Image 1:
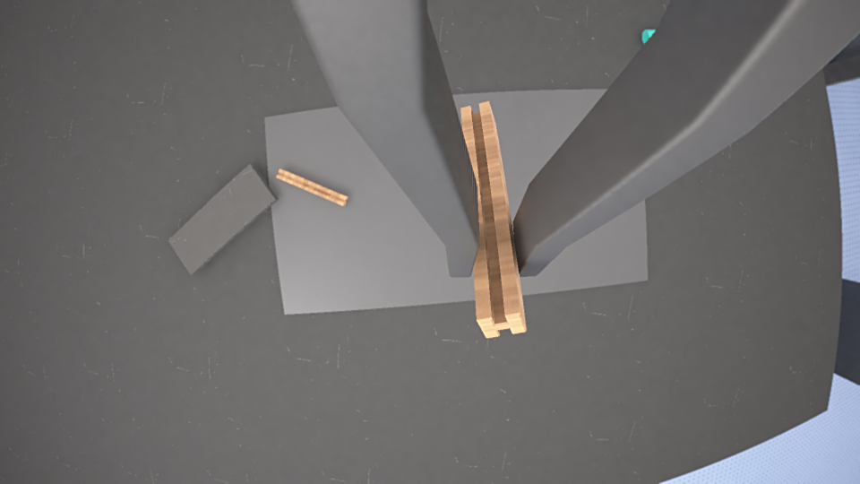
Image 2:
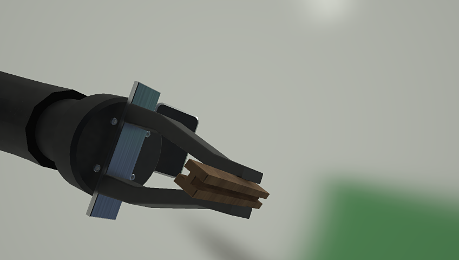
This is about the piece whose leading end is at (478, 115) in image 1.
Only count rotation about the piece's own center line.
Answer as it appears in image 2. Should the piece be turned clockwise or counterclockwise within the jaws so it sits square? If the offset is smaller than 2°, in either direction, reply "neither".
counterclockwise
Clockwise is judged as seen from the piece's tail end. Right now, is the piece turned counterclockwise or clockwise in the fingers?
counterclockwise
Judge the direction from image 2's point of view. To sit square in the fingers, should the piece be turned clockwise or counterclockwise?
counterclockwise
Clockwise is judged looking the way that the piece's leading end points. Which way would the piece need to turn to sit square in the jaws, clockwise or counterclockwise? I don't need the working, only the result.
clockwise
